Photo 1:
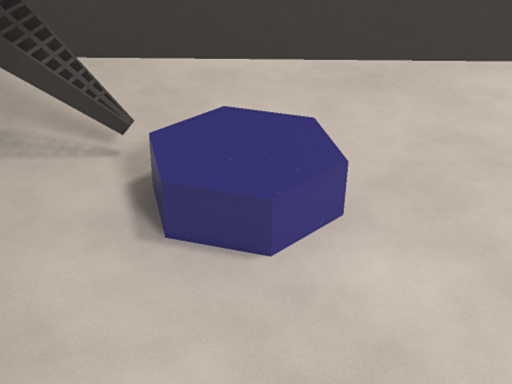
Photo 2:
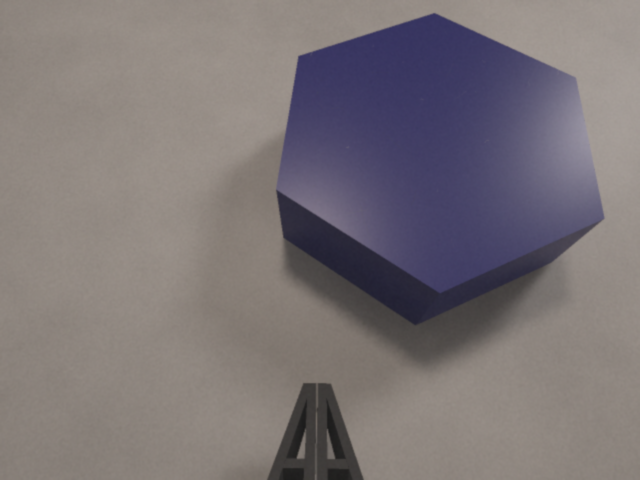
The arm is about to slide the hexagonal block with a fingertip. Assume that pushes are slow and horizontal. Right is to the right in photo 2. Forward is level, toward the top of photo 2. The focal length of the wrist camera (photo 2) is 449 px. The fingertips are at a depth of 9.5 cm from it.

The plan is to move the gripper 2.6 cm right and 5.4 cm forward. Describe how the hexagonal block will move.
It slides along with almost no turn.
